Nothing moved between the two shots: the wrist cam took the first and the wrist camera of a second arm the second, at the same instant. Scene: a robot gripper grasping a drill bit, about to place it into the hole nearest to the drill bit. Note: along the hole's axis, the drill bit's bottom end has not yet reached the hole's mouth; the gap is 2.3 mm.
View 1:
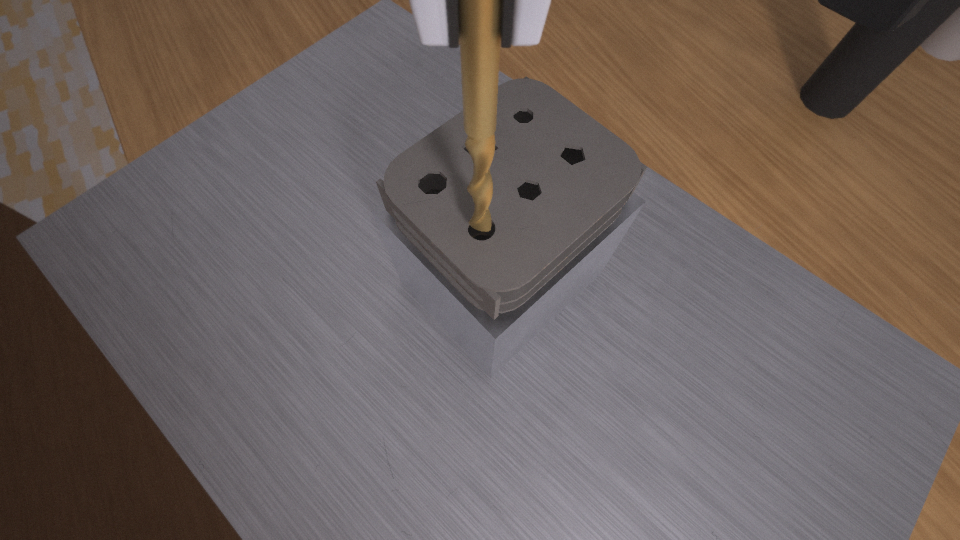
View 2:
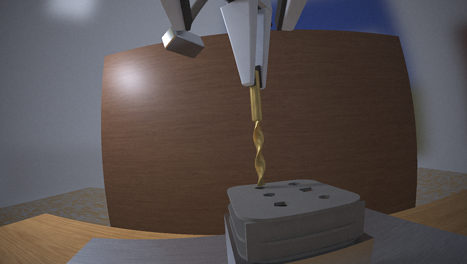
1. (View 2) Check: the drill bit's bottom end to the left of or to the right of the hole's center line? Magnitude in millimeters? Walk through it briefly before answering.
Lower end at [261, 185], hole at [261, 187]
Gap along the axis ≈ 2.3 mm
Pushed straight in, it lands at [261, 187]
Its miss has a component of 0.1 px to the right
Scale that way ≈ 1.04 px/mm
Offset = 0.1 / 1.04 = 0.1 mm
Answer: Right, 0.1 mm
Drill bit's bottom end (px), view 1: [479, 226]
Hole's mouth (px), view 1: [481, 228]
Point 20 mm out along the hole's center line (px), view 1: [481, 203]
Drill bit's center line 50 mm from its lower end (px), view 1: [479, 153]
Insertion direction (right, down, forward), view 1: [0.00, 0.42, 0.91]
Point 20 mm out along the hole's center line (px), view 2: [260, 167]
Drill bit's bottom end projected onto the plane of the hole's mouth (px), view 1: [479, 228]
